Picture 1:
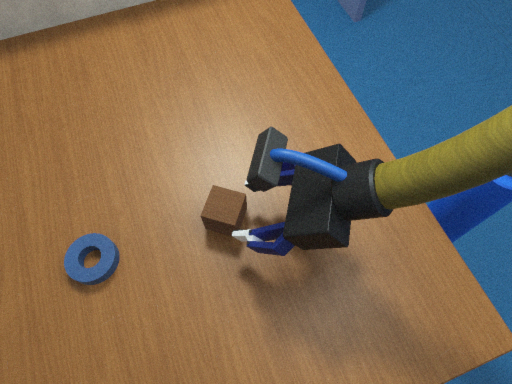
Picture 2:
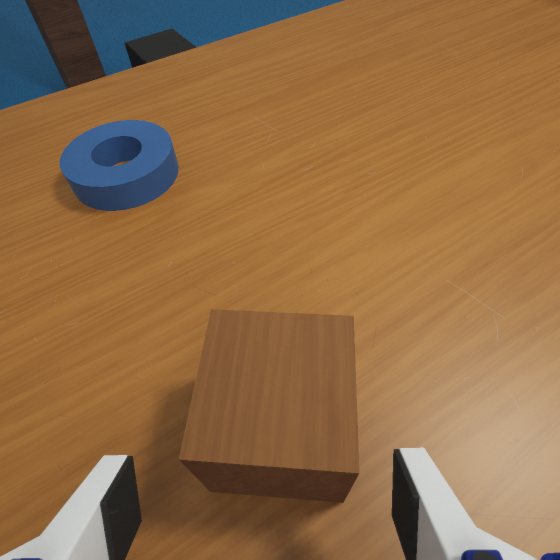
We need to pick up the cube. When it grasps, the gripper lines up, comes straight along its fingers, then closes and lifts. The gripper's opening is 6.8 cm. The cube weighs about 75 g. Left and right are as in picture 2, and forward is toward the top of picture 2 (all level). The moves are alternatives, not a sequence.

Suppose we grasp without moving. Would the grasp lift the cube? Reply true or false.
false

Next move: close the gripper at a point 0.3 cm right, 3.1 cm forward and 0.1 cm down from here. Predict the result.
It's held firmly, and lifts cleanly.

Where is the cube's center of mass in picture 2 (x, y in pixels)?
[278, 408]

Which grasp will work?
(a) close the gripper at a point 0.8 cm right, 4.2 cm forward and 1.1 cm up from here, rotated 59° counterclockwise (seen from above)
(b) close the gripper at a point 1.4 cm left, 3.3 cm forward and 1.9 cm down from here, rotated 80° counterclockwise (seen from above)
(b)

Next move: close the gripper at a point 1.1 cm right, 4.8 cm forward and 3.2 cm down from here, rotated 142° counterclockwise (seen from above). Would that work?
No

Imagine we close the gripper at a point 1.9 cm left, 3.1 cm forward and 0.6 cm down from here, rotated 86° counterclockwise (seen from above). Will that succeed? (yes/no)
yes
